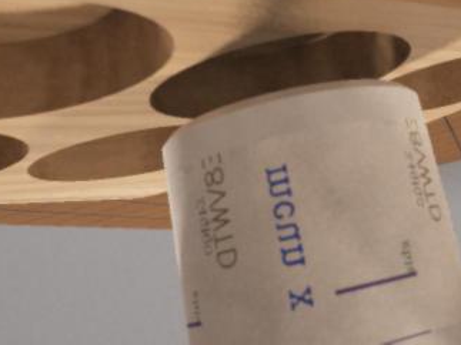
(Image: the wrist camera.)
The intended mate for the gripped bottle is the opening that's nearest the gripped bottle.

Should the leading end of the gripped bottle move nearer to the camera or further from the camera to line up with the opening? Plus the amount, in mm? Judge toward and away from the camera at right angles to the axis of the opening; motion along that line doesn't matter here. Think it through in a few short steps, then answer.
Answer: Leading end at (290, 118), opening at (282, 80)
Gap along the axis ≈ 8.5 mm
Pushed straight in, it lands at (283, 80)
Its miss has a component of 0.1 px further from the camera
Scale that way ≈ 1.2 px/mm
Offset = 0.1 / 1.2 = 0.1 mm
Answer: 0.1 mm nearer
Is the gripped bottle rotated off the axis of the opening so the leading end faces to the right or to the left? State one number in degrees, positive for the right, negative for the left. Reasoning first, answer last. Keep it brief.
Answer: Leading end at (290, 118)
30 mm back along its center line: (320, 263)
If it were straight, that would be at (320, 263)
The difference has a component of 0.2 px to the right
At about 5.02 px/mm, that's 0.2 / 5.02 = 0.0 mm
Its tail end leans asin(0.0 / 30) = 0° that way
Answer: 0
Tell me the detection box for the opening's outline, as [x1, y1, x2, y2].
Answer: [150, 30, 410, 119]
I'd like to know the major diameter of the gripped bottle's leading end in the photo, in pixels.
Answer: 240
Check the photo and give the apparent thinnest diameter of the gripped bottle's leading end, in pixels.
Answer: 51
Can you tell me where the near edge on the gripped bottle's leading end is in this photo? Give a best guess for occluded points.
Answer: (284, 89)
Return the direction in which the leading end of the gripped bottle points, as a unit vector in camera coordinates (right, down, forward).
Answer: [-0.21, -0.91, 0.35]
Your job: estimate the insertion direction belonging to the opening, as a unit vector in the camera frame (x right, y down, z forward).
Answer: [-0.21, -0.91, 0.35]
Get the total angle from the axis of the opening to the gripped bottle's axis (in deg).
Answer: 0
